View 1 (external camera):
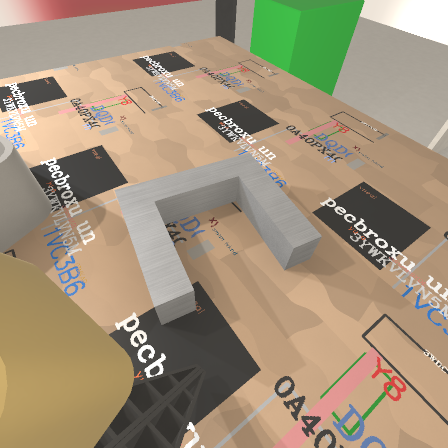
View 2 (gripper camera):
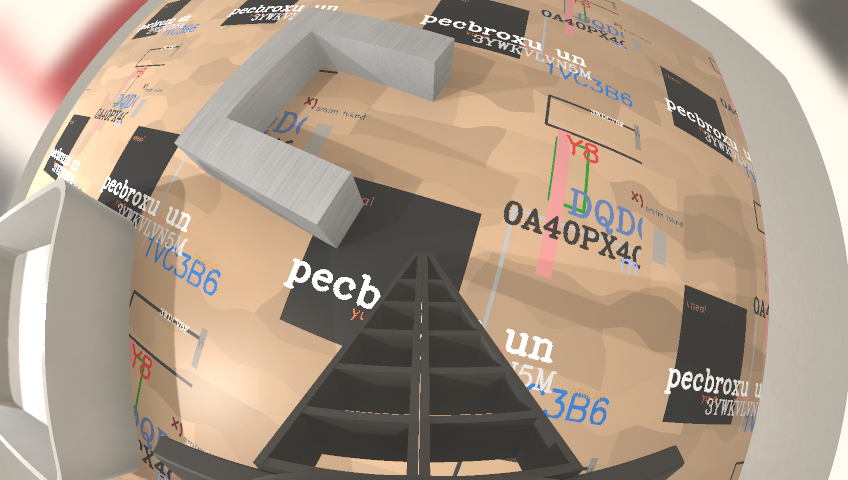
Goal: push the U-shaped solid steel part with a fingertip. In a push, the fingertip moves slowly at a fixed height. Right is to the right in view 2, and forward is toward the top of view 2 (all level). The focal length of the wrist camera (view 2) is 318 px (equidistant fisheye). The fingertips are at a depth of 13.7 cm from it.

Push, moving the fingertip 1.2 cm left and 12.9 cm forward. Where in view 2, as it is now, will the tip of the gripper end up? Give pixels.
(404, 61)

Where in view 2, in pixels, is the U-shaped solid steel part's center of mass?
(300, 94)

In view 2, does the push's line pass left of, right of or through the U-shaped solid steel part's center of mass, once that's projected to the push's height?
Right of it

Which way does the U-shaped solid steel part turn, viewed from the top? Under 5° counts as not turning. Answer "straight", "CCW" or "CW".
CCW
